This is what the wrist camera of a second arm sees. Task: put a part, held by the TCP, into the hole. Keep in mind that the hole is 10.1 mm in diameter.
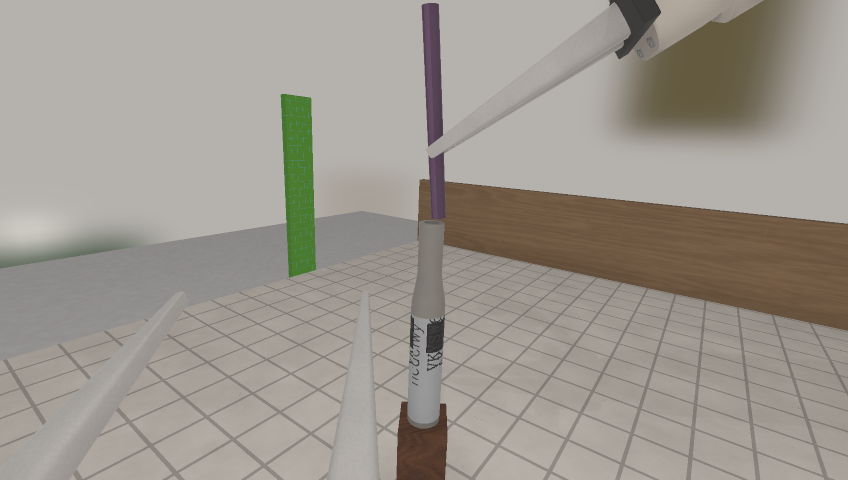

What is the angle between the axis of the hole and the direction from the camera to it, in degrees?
79 degrees
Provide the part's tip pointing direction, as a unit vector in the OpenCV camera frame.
[0.05, 0.95, 0.31]
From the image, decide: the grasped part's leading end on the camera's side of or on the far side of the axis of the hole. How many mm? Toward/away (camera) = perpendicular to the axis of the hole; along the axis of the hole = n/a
Can't tell exactly from this view: probably between 12.0 mm to the camera's side and 1.0 mm to the far side. A closer look or another angle would help.
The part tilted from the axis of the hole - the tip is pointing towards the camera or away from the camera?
Away
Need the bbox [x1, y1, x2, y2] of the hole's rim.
[424, 220, 439, 224]
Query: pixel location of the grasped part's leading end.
(438, 217)
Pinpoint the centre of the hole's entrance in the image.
(431, 222)
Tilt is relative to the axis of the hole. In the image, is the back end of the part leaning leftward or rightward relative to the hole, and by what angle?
Leftward, 5°
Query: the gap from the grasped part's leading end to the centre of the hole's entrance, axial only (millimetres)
3.8 mm
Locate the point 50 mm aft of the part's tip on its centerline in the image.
(435, 135)
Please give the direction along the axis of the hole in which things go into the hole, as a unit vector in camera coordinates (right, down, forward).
[-0.04, 0.97, 0.24]
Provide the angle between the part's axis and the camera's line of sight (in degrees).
75 degrees
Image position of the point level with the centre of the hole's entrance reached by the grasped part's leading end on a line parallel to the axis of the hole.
(438, 223)
